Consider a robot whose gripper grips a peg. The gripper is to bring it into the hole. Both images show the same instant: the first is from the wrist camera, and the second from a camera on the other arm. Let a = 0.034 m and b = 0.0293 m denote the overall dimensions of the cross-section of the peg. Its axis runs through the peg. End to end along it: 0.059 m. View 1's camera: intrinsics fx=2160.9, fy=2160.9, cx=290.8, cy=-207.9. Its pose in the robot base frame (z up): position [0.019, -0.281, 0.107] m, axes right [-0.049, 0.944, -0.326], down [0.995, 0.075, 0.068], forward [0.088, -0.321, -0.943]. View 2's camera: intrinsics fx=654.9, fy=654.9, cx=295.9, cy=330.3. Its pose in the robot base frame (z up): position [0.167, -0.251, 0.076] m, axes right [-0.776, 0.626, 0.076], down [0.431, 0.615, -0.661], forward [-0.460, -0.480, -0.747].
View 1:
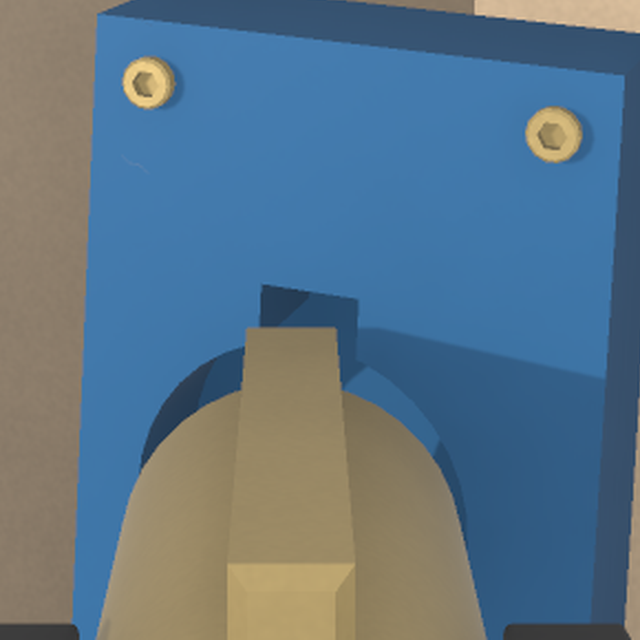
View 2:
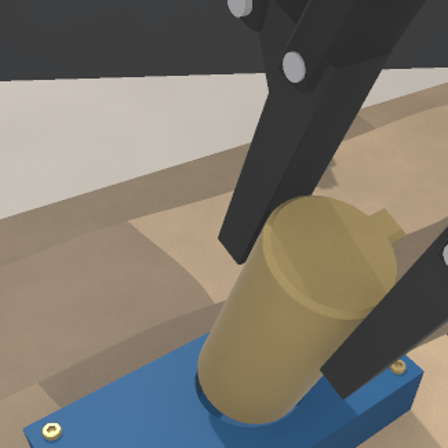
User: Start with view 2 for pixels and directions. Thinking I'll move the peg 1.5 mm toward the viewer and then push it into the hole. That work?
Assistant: Not yet. That move goes the wrong way. Swing the peg's back end 15.5 degrees to the left and 11.9 degrees away from the viewer, pivoting on its tip. Turn it 3.6 degrees clockwise, as seen from its back end. Move the peg 1.5 mm away from the viewer. Then guide it straight in.
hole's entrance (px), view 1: [298, 512]
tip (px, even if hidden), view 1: [291, 548]
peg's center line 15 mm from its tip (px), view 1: [291, 615]
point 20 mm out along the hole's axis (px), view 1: [217, 609]
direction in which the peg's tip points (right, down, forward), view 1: [0.00, 0.00, 1.00]
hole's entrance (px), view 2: [250, 380]
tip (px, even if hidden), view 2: [250, 374]
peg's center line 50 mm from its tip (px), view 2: [318, 275]
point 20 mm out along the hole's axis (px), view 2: [252, 332]
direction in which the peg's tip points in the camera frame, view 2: [-0.34, 0.46, 0.82]
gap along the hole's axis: 4.6 mm
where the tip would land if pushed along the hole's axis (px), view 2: [249, 384]
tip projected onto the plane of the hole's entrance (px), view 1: [308, 527]
